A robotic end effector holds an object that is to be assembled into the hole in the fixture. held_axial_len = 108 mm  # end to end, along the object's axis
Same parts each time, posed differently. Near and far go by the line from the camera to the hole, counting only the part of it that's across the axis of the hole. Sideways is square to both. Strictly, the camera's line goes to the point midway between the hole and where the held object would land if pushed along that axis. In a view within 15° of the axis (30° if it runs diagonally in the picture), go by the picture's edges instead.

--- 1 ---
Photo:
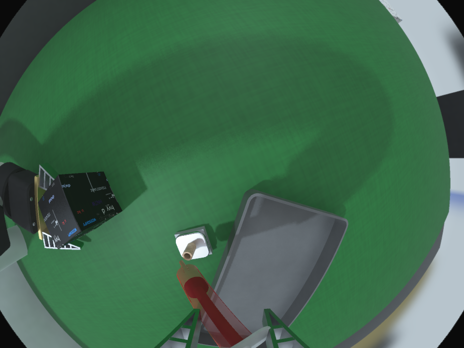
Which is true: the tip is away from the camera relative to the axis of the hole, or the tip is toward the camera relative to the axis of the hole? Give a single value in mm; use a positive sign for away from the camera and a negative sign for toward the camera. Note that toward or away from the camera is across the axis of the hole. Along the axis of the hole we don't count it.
7

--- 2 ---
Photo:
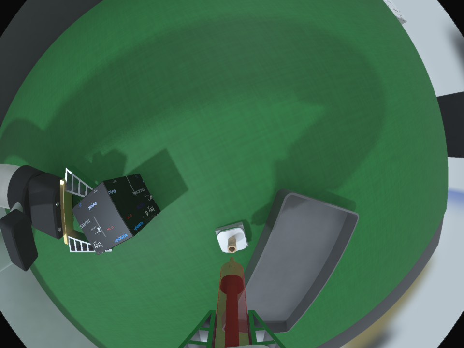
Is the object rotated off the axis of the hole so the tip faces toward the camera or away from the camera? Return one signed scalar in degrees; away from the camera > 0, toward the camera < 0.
0
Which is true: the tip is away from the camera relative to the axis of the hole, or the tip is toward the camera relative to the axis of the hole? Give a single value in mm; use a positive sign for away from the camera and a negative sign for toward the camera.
0

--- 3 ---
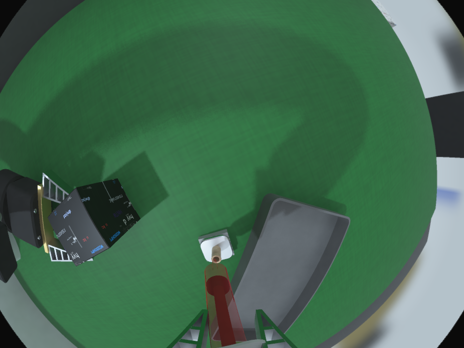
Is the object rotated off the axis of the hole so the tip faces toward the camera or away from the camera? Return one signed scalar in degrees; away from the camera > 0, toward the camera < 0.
1
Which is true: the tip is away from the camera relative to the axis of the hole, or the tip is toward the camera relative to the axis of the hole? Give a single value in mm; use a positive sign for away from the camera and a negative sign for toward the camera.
-1
